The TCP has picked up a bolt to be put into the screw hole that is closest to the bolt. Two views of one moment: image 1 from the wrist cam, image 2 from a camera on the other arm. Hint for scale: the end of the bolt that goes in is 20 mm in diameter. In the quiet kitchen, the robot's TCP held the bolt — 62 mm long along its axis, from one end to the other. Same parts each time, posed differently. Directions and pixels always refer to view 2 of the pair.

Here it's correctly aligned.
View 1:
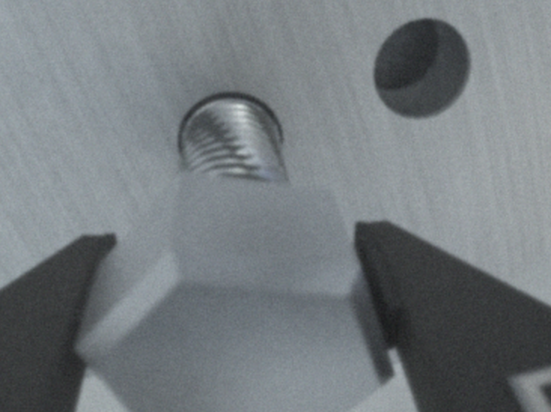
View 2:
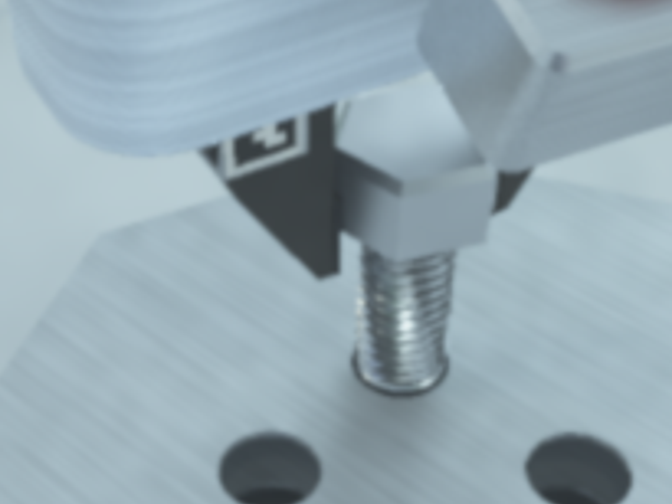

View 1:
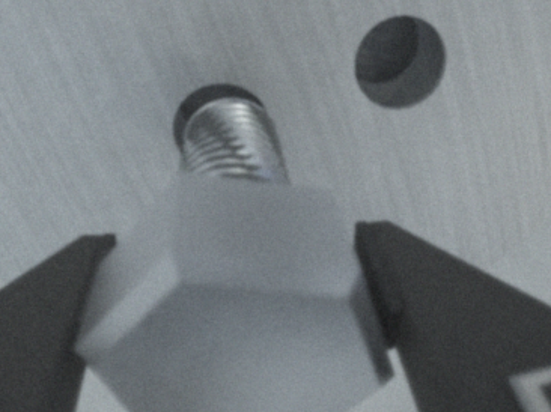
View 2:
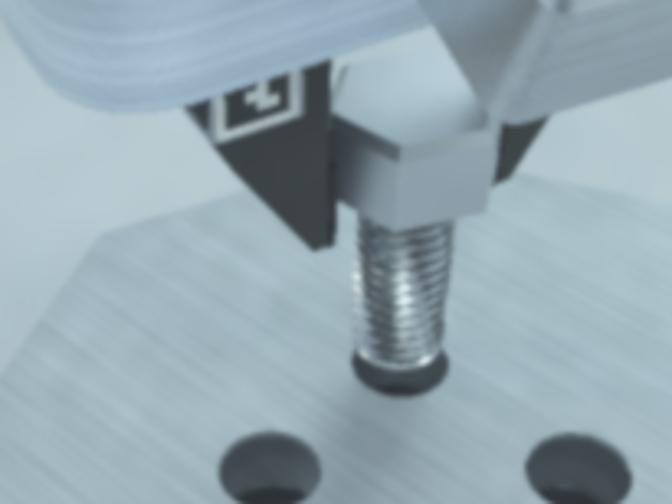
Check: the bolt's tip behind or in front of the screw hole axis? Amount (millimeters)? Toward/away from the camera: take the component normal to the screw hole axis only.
In front, 2.2 mm

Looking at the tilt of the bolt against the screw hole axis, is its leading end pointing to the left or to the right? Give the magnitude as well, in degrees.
Left, 0.1 degrees

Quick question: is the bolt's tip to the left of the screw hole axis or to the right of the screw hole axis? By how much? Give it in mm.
Left, 0.8 mm

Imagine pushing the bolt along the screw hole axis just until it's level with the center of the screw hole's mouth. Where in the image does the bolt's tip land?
[395, 368]

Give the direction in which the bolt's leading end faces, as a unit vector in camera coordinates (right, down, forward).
[0.04, 0.68, 0.74]
